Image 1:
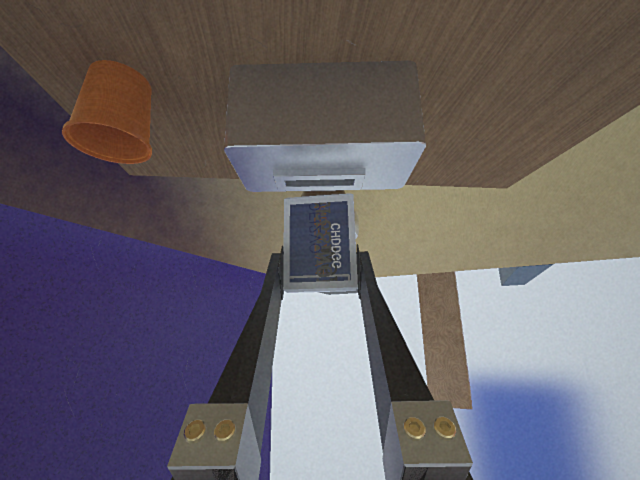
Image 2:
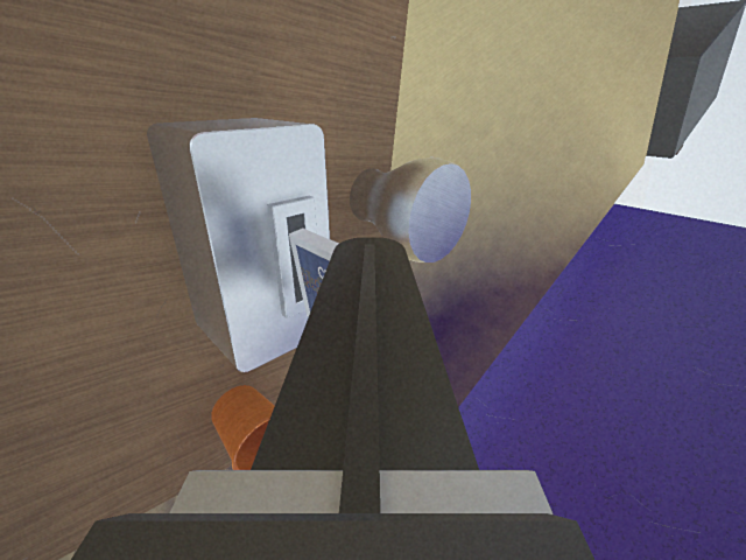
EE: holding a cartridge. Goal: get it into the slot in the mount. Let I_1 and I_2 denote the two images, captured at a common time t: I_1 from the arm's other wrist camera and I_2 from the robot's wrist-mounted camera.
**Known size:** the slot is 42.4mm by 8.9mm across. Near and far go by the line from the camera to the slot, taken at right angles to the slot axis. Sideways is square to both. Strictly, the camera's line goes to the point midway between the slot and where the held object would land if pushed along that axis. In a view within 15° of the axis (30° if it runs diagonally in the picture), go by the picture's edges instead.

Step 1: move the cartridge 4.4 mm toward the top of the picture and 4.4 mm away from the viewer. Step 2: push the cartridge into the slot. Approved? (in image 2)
No. Twist the cartridge 6.4 deg clockwise, as seen from its rear end. Then make that move, and slide it straight in.
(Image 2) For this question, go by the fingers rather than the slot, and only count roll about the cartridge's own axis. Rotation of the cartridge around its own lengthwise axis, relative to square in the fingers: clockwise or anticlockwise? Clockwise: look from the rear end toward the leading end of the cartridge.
Anticlockwise
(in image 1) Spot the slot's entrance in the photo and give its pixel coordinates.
[319, 183]
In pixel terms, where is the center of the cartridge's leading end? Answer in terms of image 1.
[319, 197]
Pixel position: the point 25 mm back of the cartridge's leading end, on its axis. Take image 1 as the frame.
[319, 237]
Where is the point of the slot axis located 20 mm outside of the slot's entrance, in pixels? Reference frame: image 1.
[320, 213]
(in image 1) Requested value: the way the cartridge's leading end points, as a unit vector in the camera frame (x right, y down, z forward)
[-0.02, -0.96, 0.26]
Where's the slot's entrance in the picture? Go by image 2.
[300, 260]
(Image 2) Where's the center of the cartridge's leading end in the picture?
[303, 273]
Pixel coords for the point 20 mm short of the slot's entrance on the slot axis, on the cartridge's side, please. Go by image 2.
[326, 274]
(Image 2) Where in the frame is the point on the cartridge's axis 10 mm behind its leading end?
[317, 281]
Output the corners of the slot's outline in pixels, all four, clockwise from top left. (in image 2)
[286, 217], [304, 213], [311, 297], [296, 303]
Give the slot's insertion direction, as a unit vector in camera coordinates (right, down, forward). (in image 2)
[-0.68, -0.34, 0.65]
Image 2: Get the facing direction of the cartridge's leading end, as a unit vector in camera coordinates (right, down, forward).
[-0.69, -0.33, 0.65]
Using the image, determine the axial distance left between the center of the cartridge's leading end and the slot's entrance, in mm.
11.9
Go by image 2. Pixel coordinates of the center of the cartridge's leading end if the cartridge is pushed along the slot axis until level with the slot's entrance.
[288, 264]
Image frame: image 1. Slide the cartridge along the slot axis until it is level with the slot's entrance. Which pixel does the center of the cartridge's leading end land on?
[318, 178]
